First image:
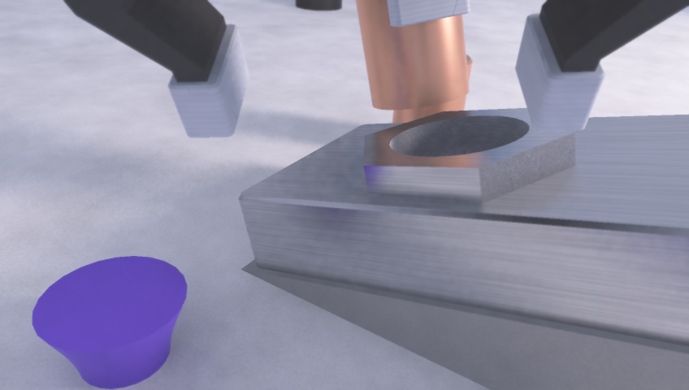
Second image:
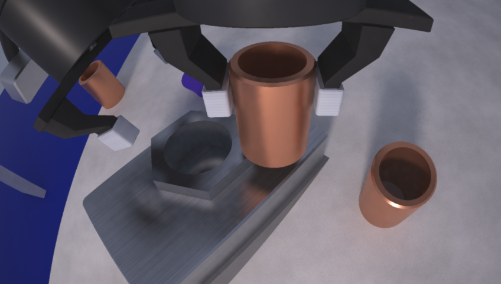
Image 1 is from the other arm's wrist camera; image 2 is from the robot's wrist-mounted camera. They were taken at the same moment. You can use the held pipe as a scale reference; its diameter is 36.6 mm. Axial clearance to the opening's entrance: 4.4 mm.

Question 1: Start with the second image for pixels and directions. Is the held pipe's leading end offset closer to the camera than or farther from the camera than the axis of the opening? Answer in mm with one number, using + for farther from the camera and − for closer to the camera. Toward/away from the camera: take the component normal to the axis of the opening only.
-11.1
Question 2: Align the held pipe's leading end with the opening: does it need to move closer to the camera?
No
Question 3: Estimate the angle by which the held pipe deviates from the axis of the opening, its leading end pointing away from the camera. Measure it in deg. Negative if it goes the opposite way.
0
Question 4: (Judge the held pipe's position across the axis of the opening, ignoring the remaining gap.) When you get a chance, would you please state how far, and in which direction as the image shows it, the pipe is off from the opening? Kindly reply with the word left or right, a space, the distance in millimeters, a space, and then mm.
right 42.4 mm
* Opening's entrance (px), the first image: (457, 134)
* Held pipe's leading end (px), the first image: (420, 97)
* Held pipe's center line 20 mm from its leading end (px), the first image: (413, 43)
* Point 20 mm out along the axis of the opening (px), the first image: (450, 67)
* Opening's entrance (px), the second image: (197, 144)
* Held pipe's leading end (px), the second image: (273, 140)
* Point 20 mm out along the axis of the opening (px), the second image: (188, 119)
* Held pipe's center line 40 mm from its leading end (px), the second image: (272, 78)
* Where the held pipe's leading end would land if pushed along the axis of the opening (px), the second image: (273, 145)
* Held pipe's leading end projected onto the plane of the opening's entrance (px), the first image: (421, 108)
